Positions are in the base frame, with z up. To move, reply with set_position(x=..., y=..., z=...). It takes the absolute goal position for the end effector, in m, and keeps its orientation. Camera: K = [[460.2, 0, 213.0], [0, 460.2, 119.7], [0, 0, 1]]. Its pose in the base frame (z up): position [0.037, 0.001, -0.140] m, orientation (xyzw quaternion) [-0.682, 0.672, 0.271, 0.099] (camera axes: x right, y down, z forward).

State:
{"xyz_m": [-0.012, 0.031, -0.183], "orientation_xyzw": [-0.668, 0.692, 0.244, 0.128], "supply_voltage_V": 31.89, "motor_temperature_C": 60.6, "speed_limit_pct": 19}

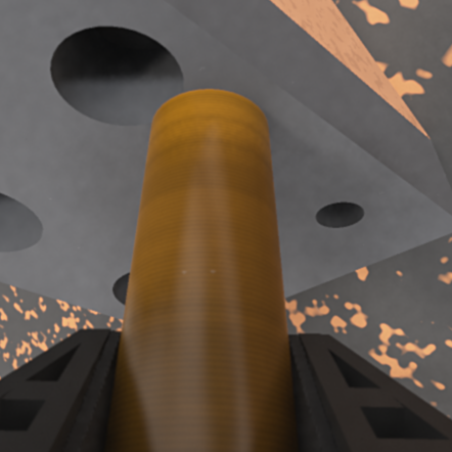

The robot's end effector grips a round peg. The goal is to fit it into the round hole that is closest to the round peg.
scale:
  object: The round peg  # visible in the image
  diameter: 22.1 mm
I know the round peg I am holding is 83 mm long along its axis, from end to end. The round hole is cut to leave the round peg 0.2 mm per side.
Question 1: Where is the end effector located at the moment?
[-0.012, 0.031, -0.183]
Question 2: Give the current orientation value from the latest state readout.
[-0.668, 0.692, 0.244, 0.128]
